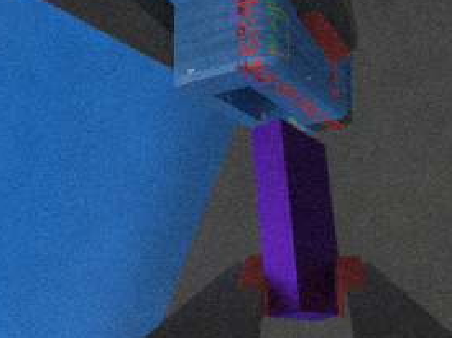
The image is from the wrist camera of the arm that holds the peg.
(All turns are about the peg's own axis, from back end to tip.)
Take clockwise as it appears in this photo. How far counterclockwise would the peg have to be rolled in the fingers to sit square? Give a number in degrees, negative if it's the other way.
-32
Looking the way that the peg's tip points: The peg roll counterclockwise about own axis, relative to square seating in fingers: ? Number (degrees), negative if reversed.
32
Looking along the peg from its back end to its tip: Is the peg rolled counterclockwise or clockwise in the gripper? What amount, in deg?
32 degrees counterclockwise
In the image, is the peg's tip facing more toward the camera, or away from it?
away
